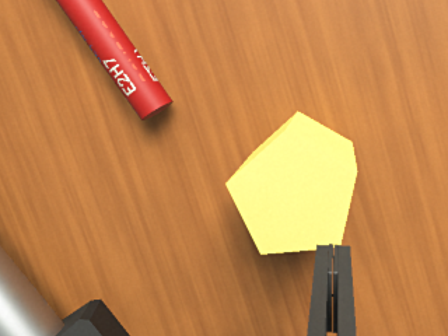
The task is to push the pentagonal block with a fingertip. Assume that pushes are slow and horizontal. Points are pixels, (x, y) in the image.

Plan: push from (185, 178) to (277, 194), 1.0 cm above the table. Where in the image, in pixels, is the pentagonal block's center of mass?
(299, 178)

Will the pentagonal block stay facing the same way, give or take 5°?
No
